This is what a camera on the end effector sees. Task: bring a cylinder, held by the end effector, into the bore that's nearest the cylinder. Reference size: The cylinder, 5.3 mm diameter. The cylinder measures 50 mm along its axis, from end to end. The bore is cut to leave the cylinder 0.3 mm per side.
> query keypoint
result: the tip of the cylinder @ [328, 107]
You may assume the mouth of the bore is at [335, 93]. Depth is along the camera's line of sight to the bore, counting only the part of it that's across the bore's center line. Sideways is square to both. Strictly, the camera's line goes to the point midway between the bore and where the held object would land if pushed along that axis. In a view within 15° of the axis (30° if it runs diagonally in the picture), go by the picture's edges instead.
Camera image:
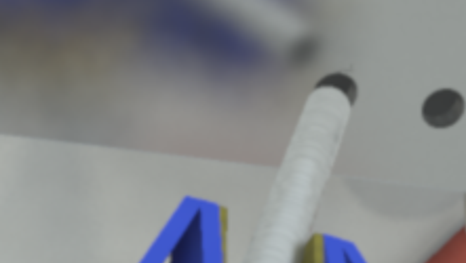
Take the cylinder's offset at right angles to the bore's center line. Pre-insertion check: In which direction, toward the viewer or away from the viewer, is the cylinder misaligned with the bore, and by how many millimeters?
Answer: Toward the viewer, 3.2 mm

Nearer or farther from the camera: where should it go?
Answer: farther

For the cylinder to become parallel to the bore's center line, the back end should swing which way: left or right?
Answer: Right

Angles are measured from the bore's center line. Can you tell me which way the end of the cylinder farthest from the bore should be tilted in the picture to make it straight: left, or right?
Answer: Right

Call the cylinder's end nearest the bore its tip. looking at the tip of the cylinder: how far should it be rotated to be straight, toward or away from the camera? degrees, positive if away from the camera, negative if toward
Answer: -9°

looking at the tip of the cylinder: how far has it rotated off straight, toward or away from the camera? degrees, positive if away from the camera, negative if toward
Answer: +9°
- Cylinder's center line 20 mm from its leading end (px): [300, 183]
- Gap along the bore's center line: 8.4 mm
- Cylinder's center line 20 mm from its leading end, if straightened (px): [363, 188]
